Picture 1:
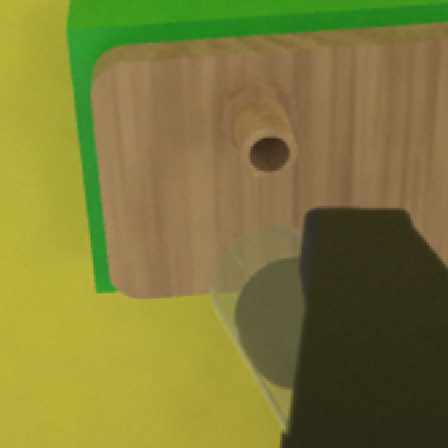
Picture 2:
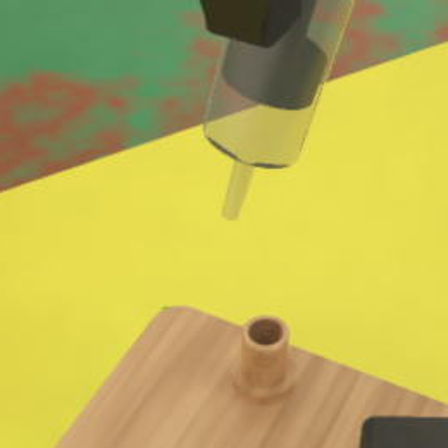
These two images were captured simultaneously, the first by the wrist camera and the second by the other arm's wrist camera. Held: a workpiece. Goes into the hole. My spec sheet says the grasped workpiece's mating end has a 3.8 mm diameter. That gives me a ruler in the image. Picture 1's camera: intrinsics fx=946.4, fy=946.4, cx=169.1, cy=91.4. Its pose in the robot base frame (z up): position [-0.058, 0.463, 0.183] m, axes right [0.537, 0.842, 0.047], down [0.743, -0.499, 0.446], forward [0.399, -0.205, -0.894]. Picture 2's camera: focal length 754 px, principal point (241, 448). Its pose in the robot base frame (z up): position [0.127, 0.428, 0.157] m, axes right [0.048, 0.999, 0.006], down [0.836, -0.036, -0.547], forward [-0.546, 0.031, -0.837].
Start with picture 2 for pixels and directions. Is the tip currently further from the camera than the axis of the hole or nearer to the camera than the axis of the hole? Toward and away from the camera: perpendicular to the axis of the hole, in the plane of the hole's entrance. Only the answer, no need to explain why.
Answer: Further

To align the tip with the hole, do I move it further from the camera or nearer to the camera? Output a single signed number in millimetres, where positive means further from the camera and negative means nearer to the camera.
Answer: -4

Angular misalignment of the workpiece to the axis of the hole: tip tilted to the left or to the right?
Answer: Left

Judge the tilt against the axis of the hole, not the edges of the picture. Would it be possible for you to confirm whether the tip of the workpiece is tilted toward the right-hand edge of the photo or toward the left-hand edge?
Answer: It is tilted toward the left-hand edge.

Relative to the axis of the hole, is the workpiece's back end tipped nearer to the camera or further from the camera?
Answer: Further

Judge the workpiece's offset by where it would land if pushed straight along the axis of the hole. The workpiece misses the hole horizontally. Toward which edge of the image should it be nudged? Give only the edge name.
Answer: right

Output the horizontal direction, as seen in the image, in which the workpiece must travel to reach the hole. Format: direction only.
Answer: right
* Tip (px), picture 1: (239, 243)
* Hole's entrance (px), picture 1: (269, 154)
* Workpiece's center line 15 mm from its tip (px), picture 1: (270, 284)
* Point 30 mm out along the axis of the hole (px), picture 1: (298, 258)
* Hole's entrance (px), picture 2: (265, 331)
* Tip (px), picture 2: (229, 215)
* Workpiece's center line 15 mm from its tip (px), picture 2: (253, 136)
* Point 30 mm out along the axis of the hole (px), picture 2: (271, 211)
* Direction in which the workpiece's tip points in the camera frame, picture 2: [-0.26, 0.63, 0.73]
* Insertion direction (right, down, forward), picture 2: [-0.01, 0.55, 0.84]
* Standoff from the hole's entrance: 26 mm
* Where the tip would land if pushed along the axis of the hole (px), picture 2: (230, 317)
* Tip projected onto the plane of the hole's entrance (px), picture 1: (222, 155)

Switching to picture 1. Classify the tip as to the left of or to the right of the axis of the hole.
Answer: Left

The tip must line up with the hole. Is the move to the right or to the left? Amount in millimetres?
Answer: 8 mm right
